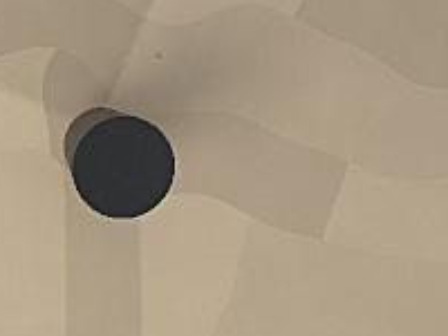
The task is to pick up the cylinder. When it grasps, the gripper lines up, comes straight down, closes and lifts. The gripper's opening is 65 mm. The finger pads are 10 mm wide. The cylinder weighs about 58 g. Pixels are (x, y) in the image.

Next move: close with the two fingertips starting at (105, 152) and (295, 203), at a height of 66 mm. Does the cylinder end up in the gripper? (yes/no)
no
